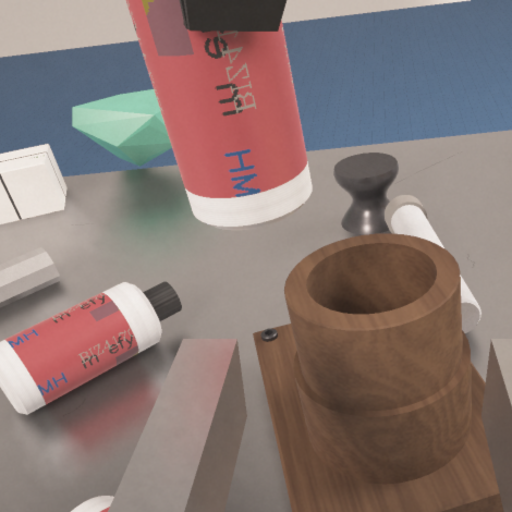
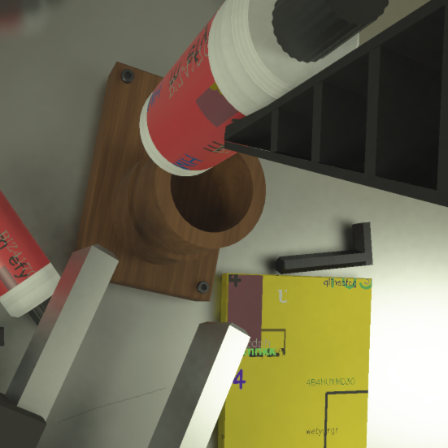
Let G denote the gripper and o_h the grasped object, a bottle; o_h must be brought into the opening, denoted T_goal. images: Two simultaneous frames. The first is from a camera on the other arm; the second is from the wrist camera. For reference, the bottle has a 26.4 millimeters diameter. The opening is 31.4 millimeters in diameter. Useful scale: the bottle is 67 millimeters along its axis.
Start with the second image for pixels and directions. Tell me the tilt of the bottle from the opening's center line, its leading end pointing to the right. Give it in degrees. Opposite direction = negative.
1

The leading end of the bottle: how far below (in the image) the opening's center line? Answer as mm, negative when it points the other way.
-9.2

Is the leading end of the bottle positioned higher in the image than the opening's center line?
Yes

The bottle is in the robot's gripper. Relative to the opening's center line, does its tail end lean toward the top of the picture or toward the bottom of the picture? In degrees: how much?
0°

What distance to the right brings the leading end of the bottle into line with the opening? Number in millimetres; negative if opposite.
21.6
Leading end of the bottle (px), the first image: x=254, y=205
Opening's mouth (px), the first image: x=371, y=275
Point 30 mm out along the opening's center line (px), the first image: x=356, y=156
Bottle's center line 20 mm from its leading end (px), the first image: x=232, y=115
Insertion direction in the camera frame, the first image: [0.11, 0.81, 0.58]
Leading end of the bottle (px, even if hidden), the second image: x=180, y=131
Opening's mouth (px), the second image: x=212, y=186
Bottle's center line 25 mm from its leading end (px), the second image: x=222, y=95
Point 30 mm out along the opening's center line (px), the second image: x=262, y=161
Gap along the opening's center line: 22.0 mm
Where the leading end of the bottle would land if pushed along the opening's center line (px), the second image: x=153, y=154
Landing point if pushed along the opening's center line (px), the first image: x=274, y=288

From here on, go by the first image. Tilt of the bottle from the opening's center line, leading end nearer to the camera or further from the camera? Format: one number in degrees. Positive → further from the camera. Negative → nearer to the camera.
1
